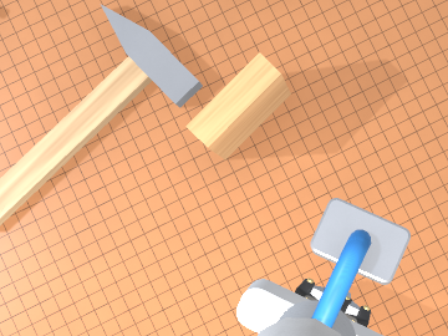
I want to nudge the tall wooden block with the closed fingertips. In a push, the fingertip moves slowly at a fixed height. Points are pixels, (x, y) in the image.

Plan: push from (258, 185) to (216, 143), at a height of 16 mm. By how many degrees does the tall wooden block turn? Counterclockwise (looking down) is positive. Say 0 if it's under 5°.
-41
